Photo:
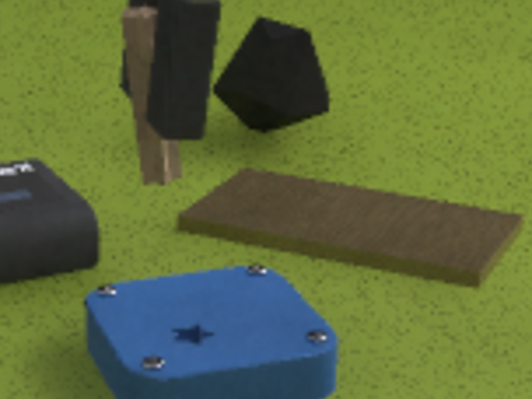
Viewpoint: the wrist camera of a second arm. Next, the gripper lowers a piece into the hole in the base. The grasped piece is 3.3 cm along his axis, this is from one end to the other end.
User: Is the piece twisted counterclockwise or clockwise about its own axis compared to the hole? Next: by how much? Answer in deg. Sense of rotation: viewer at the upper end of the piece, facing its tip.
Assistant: Can't tell exactly from this view: somewhere between 8° clockwise and 31° counterclockwise. A closer look or another angle would help.

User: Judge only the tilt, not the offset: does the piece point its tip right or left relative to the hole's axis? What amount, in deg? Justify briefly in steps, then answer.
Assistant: Tip at (160, 179)
30 mm back along its center line: (141, 27)
If it were straight, that would be at (157, 25)
The difference has a component of 15.2 px left
At about 5.46 px/mm, that's 15.2 / 5.46 = 2.8 mm
Its upper end leans asin(2.8 / 30) = 5° that way, so its tip points right
Final answer: 5° right
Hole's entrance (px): (191, 334)
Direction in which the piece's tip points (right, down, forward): [0.06, 0.85, 0.52]
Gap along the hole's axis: 34.8 mm
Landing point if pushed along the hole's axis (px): (164, 338)
